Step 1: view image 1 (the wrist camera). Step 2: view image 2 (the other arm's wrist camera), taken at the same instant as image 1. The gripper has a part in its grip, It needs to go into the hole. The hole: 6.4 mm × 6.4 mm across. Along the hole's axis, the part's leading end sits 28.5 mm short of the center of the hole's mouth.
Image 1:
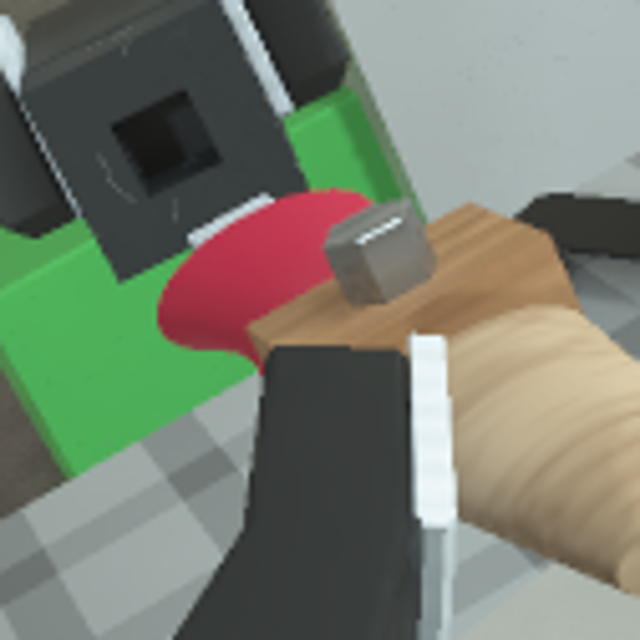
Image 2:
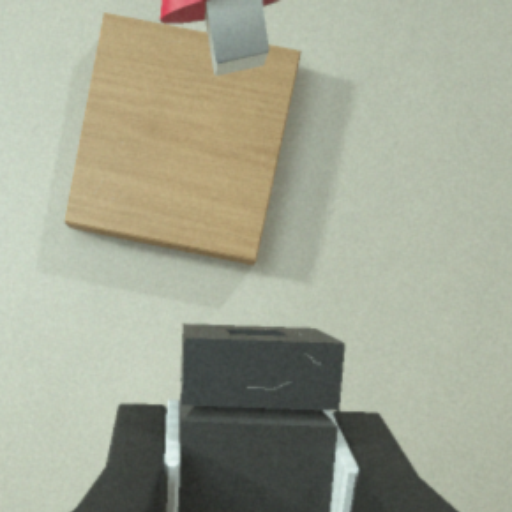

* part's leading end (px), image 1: [242, 252]
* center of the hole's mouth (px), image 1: [166, 144]
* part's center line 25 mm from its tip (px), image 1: [371, 332]
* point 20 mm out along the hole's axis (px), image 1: [178, 211]
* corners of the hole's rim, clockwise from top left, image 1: [109, 125], [185, 88], [223, 162], [148, 199]
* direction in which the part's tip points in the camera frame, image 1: [-0.32, -0.22, 0.92]
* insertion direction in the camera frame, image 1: [-0.11, -0.33, 0.94]
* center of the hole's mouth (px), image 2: [256, 332]
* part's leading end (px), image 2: [241, 64]
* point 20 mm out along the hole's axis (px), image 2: [267, 146]
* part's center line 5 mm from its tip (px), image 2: [233, 15]
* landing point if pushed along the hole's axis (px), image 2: [227, 329]
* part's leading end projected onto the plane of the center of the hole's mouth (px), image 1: [216, 150]

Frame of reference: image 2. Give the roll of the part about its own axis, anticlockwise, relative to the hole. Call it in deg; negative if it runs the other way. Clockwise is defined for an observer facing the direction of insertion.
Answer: -1

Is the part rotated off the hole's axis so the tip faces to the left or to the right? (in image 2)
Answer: right

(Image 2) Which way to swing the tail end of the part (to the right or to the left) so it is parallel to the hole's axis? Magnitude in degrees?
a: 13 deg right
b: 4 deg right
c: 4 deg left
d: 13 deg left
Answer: a

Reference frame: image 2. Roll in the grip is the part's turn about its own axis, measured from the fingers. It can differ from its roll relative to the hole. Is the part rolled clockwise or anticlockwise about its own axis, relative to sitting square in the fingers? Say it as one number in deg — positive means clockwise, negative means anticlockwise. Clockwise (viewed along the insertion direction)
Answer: -27

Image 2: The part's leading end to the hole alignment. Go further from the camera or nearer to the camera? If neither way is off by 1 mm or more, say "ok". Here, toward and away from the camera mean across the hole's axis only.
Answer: nearer

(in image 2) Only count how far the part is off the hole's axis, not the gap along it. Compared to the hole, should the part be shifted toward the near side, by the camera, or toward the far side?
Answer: Toward the near side, 1.9 mm.
